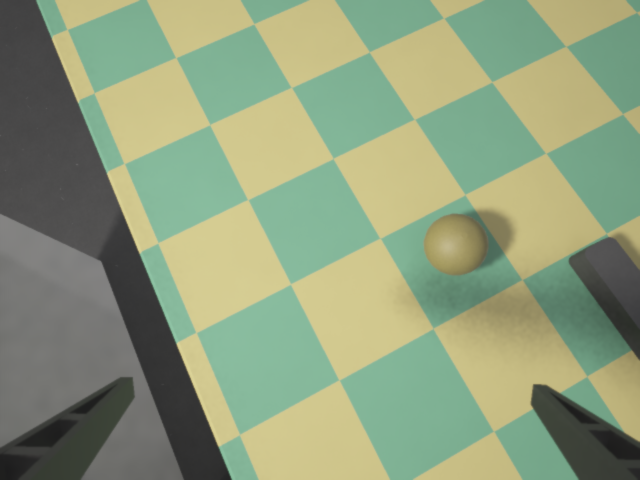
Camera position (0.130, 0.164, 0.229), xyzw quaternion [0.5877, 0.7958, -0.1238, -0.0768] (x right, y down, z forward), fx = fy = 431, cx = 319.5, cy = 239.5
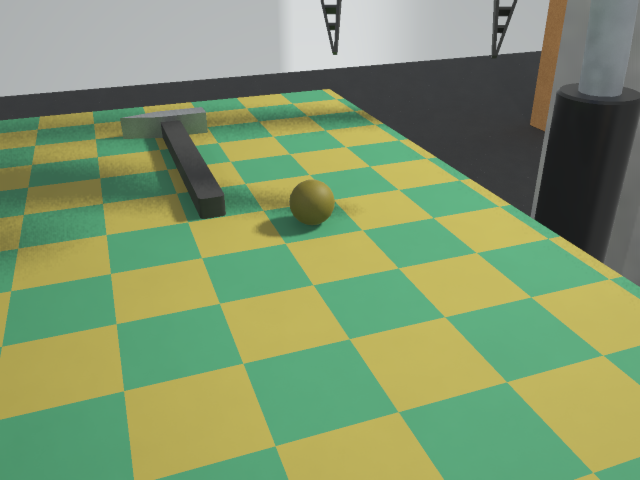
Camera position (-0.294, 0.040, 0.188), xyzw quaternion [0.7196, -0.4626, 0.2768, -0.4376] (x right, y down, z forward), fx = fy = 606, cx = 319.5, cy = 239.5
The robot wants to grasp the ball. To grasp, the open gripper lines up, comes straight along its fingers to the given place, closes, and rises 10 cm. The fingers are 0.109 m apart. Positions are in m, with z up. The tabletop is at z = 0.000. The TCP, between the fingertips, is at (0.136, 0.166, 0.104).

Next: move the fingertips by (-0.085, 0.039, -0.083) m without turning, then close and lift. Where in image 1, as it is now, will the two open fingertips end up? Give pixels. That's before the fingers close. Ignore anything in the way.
(344, 235) and (564, 237)

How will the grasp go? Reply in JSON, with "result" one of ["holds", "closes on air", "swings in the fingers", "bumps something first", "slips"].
{"result": "holds"}

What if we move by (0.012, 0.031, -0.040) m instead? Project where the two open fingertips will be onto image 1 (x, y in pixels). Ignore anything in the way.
(250, 445) and (564, 452)
